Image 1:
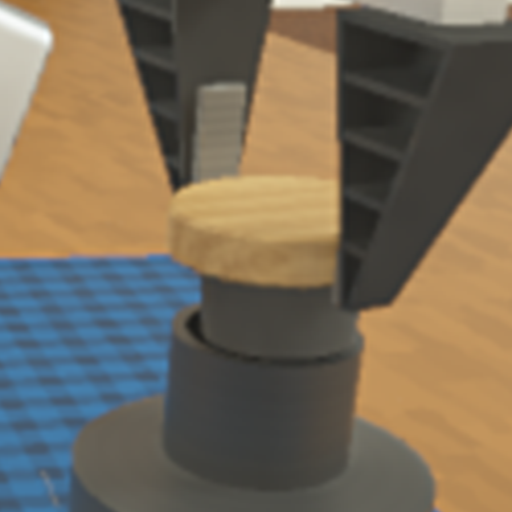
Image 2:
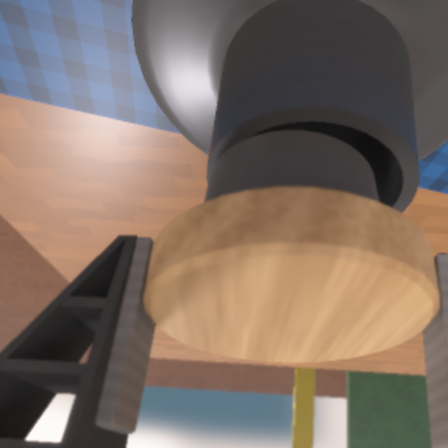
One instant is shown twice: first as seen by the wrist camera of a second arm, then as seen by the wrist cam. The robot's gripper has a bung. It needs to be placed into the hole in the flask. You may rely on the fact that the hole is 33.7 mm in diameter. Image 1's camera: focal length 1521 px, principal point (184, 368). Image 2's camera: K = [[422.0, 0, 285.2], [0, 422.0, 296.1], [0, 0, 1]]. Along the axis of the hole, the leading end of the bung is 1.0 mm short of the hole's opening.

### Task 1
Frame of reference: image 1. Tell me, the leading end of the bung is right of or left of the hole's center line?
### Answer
right

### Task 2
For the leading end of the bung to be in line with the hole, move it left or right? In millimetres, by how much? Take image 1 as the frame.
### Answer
left, 2 mm
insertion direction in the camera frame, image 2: [0.05, -0.92, 0.39]
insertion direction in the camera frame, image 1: [-0.08, 0.92, 0.38]

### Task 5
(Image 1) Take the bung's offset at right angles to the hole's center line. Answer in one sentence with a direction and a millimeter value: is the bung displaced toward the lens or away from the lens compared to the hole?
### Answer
It is displaced 3 mm toward the lens.

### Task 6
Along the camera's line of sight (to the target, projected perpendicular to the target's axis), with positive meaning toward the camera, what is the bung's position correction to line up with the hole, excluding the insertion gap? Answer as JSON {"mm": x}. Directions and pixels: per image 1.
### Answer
{"mm": -3}
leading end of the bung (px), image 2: (291, 194)
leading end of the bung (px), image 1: (279, 331)
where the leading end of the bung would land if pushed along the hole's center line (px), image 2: (291, 189)
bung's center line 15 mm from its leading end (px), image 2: (291, 263)
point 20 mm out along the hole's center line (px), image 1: (278, 235)
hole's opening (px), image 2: (311, 190)
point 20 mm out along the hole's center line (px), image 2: (307, 286)
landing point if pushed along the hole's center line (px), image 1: (278, 336)
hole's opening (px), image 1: (267, 330)

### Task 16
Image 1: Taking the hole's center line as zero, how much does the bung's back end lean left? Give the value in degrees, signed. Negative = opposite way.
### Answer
3

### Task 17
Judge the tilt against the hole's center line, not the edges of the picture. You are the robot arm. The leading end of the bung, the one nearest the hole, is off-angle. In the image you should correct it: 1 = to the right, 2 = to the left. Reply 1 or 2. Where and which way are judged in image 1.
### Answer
2

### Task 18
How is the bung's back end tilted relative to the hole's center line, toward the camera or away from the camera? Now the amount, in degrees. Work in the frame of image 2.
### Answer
toward, 2 deg

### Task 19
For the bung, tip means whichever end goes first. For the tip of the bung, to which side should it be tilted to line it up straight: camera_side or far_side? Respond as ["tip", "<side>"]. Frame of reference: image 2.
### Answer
["tip", "camera_side"]
